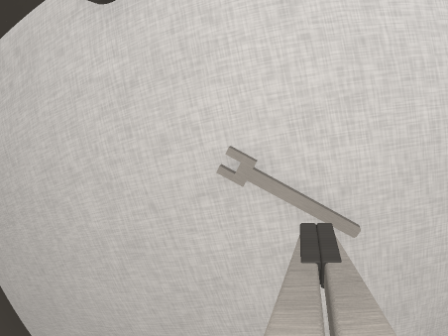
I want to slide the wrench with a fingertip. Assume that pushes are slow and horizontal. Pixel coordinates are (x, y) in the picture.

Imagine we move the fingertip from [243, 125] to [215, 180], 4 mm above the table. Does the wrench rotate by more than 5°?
Yes
